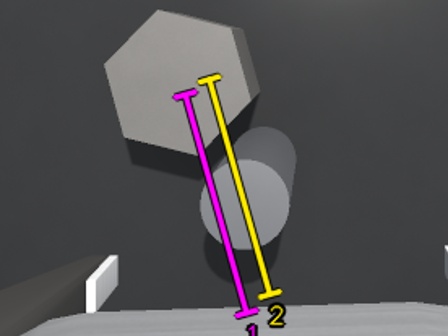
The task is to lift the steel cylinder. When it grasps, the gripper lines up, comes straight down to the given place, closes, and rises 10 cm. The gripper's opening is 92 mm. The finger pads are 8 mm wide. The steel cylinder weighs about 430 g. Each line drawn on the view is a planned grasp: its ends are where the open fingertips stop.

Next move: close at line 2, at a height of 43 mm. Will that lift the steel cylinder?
Yes.
